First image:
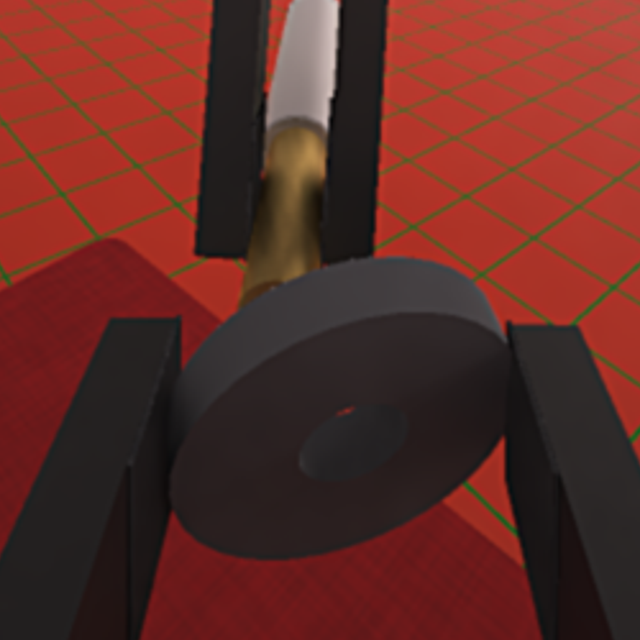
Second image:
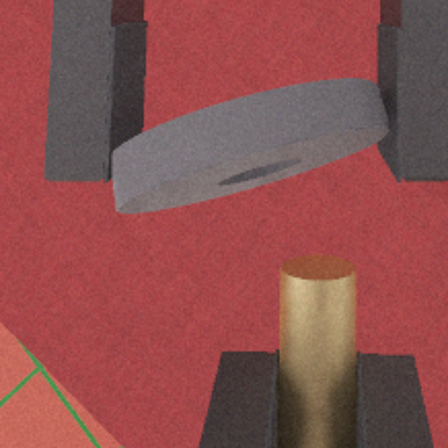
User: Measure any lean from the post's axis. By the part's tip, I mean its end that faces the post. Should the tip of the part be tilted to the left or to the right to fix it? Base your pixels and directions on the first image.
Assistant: The tip should be tilted to the right.
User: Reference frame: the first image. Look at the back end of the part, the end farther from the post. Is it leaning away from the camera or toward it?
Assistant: Away
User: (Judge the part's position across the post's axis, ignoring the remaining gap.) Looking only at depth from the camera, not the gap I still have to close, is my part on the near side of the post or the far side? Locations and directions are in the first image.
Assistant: It's on the near side.
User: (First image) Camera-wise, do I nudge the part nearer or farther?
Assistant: farther
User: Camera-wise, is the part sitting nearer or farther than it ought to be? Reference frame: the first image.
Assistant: nearer
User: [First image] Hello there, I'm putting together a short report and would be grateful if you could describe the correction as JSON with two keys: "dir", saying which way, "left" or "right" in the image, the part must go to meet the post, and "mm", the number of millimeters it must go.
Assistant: {"dir": "left", "mm": 11}
